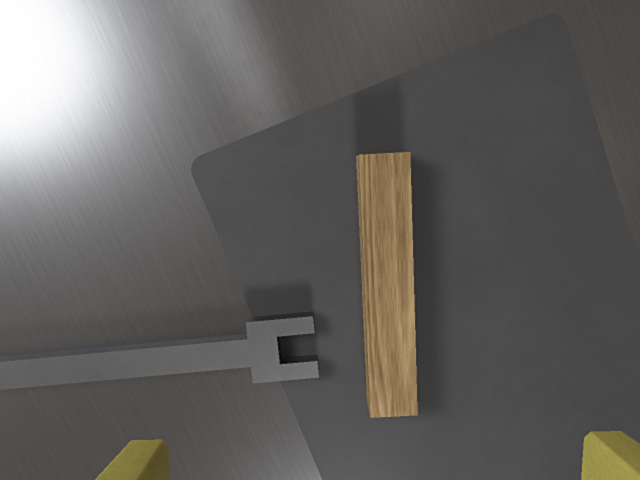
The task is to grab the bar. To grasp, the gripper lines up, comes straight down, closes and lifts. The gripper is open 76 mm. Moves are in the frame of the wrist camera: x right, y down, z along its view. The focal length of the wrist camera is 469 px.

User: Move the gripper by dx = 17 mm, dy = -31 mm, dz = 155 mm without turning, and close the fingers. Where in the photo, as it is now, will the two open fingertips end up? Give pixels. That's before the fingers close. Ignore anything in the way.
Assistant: (299, 264) and (447, 262)

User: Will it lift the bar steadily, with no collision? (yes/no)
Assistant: yes

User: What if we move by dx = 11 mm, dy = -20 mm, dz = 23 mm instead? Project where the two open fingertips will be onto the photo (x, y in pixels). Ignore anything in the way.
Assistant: (249, 342) and (574, 336)
